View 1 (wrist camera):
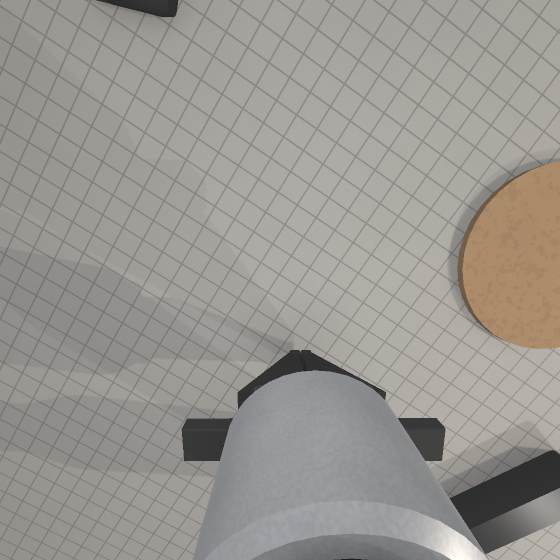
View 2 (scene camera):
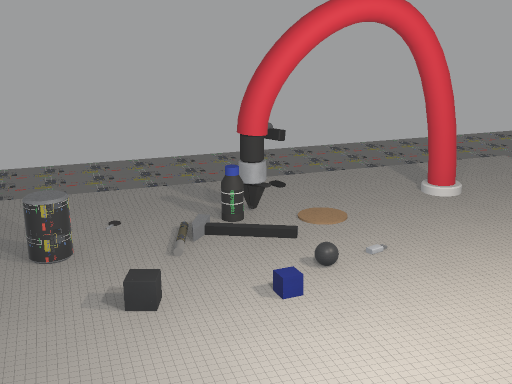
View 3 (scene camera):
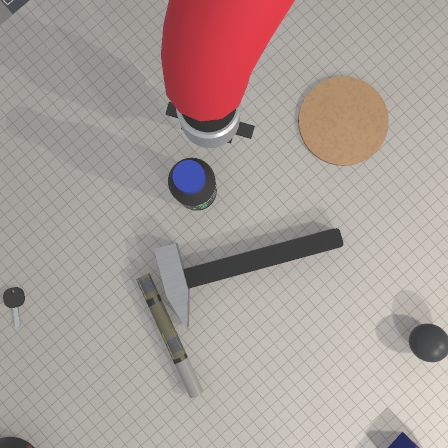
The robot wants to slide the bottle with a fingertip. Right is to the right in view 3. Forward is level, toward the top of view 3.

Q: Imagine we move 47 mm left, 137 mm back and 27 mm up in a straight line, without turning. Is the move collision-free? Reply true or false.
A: false
